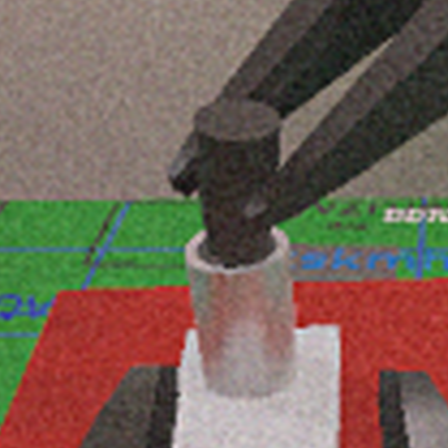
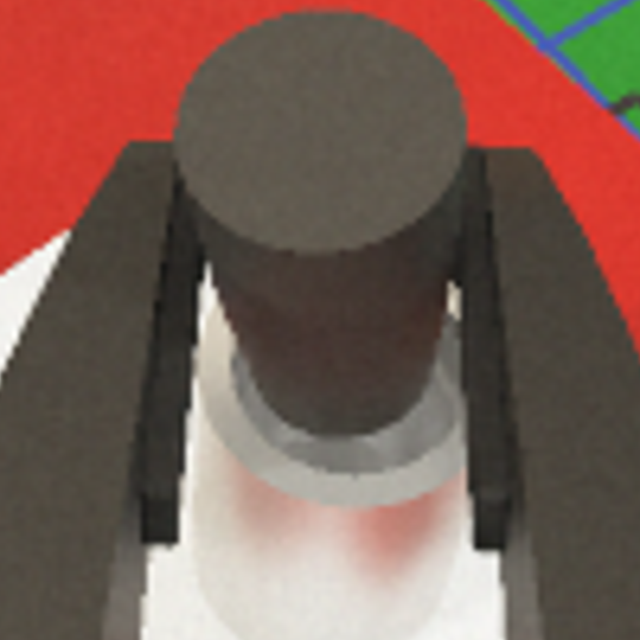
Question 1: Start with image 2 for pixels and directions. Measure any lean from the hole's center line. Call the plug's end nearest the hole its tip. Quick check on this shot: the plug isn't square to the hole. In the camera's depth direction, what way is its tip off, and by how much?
Away from the camera, 2°

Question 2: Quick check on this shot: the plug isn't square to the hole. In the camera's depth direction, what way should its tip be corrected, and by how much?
Toward the camera, 2°

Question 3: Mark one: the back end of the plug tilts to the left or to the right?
left

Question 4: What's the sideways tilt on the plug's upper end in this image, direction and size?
Left, 6°

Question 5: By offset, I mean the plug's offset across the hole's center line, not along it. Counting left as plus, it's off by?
0.7 mm

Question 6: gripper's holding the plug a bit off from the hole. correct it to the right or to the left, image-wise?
to the right

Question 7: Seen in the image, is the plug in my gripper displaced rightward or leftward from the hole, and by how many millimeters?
Leftward, 0.7 mm
